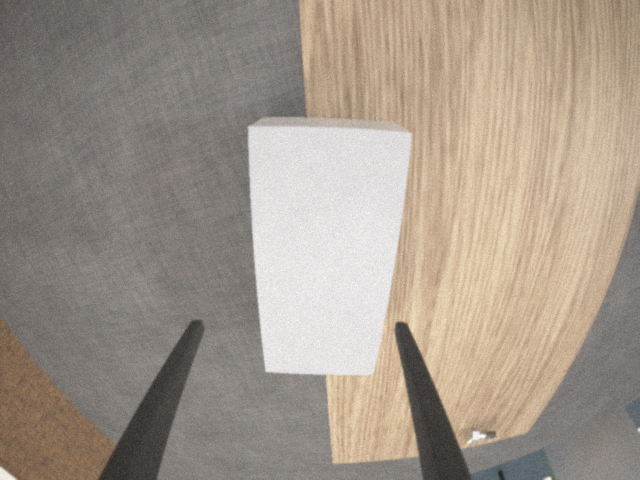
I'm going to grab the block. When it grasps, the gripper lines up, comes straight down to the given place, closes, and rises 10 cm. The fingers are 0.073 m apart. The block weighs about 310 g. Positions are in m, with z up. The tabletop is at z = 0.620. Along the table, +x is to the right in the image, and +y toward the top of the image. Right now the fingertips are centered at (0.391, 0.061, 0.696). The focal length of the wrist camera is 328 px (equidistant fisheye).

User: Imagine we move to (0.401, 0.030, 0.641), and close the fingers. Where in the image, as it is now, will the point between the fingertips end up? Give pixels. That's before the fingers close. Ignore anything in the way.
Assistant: (323, 304)

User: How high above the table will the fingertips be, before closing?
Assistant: 0.021 m

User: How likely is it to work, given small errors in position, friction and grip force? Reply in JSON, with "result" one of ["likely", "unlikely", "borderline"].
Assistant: {"result": "likely"}

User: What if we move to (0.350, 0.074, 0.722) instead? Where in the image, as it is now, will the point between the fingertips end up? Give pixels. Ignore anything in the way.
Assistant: (158, 345)

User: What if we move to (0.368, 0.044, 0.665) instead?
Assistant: (254, 310)

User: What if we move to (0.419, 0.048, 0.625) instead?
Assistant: (355, 262)

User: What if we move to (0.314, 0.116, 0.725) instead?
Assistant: (24, 230)

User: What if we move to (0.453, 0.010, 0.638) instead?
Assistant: (406, 324)

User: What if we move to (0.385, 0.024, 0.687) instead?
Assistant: (288, 373)

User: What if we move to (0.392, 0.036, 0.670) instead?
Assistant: (305, 331)

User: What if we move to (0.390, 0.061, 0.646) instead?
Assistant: (301, 260)
